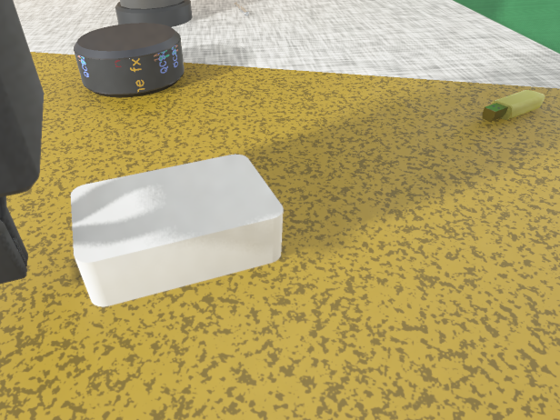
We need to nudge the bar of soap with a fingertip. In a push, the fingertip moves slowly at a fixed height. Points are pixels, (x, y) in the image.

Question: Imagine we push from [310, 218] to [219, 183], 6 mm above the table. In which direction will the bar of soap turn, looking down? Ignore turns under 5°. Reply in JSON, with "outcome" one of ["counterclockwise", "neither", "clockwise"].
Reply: {"outcome": "counterclockwise"}
